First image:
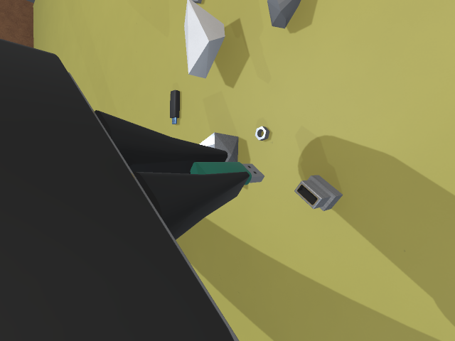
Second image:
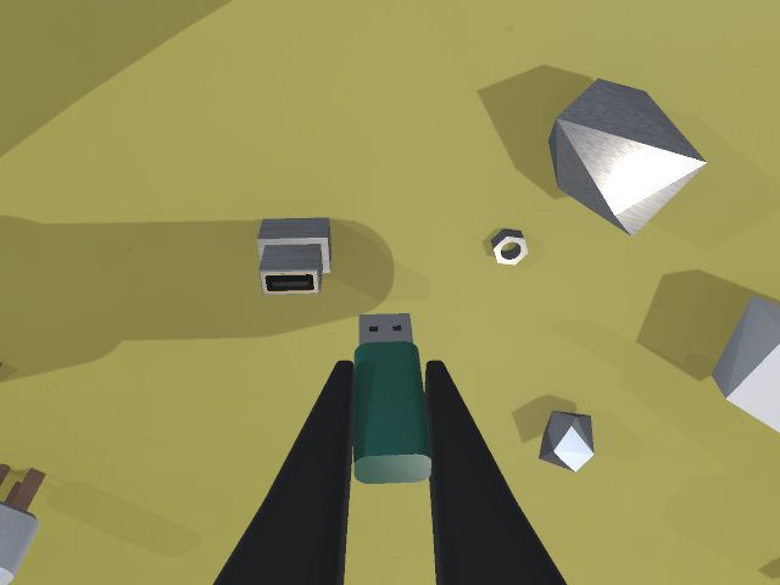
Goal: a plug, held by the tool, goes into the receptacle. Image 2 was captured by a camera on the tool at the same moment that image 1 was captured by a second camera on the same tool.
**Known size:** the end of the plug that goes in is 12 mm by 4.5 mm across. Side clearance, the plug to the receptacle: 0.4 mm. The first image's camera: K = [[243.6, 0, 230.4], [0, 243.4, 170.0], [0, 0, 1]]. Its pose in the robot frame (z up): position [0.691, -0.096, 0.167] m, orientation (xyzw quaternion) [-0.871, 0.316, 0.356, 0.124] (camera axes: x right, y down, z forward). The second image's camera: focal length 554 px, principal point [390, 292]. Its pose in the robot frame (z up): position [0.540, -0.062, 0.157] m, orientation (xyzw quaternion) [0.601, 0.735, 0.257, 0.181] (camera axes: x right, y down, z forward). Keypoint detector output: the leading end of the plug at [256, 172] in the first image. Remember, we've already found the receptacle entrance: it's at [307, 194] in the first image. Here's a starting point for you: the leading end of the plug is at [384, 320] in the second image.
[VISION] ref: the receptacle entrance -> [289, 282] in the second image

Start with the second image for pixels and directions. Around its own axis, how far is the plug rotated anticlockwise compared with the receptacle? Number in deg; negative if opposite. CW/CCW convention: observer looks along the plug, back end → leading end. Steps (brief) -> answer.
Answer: Across its leading end, its midline runs from [359, 321] to [409, 320]
Matched to the receptacle, that would run from [359, 321] to [409, 320]
So it's rolled about 0°
So: 0
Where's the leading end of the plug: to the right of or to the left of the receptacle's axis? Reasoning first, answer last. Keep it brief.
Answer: Leading end at [384, 320], receptacle at [289, 282]
Gap along the axis ≈ 20.3 mm
Pushed straight in, it lands at [381, 272]
Its miss has a component of 91.1 px to the right
Scale that way ≈ 3.76 px/mm
Offset = 91.1 / 3.76 = 24.2 mm
So: Right
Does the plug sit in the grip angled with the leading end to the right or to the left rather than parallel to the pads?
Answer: Left
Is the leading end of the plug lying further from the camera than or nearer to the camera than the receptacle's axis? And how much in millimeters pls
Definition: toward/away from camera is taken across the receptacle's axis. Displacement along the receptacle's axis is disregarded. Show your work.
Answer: The second image: leading end at [384, 320], receptacle at [289, 282]
The first image: leading end at [256, 172], receptacle at [307, 194]
Let g be the gap along the axis, d the offset away from the second image's camera, and s the offset to the right in the second image
s ≈ 24.2 mm
In the second image it looks 5.1 mm out along the axis: 0.59 g + 0.8 d - 0.11 s = 5.1
In the first image it looks 25.0 mm out along the axis: 0.46 g - 0.74 d + 0.48 s = 25.0
Solving: g = 20.4 mm, d = -5.4 mm
So: Nearer, 5.4 mm
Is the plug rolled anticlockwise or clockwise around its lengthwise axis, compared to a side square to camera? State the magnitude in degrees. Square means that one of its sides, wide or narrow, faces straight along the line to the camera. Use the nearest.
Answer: Clockwise, 2°
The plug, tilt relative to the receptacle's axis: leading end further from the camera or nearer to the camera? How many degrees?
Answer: Further, 1°
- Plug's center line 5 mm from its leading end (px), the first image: [251, 172]
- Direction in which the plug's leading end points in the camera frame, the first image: [0.71, -0.02, 0.71]
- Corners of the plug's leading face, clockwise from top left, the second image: [358, 313], [409, 312], [409, 327], [359, 328]
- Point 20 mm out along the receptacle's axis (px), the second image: [281, 331]
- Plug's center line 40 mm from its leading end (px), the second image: [392, 459]
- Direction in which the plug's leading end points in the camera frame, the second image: [-0.04, -0.58, 0.81]
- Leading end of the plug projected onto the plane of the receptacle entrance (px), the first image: [276, 172]
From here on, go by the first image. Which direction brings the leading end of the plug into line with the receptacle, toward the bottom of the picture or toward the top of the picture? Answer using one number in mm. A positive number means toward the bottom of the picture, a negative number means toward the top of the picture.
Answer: 15.4
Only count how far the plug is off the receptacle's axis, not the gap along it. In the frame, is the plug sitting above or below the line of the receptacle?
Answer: Above
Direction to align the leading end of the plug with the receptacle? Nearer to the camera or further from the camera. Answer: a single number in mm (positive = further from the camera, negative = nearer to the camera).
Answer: -19.5
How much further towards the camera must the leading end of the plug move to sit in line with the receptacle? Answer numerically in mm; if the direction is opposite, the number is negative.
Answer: 19.5
